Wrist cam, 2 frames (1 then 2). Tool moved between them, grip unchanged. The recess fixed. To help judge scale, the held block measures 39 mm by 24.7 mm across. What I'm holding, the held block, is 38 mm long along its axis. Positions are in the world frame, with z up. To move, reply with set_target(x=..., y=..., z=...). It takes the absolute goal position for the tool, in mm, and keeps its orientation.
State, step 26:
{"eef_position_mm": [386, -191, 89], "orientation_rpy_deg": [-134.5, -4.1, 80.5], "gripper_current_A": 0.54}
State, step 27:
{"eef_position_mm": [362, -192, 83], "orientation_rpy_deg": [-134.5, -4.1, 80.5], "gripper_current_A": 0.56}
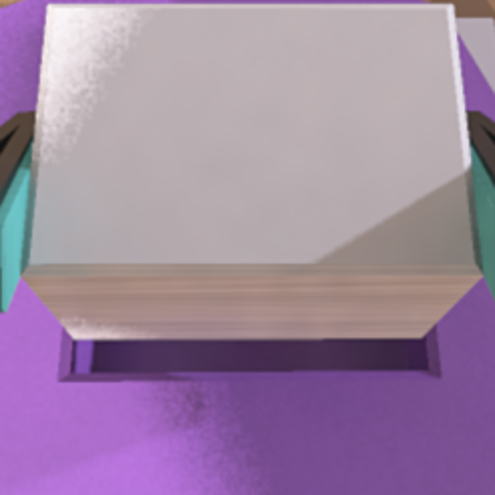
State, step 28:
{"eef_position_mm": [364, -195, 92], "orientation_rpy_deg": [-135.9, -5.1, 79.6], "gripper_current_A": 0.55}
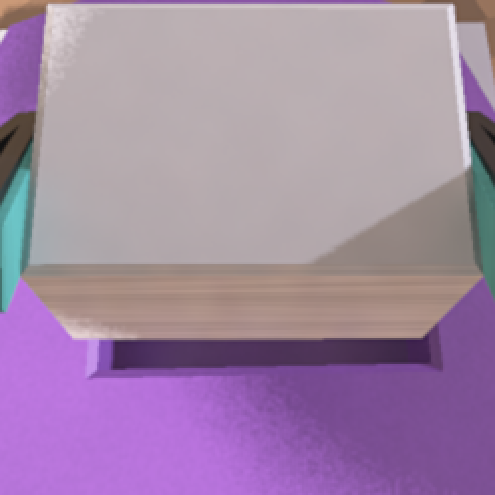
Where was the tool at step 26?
[386, -191, 89]
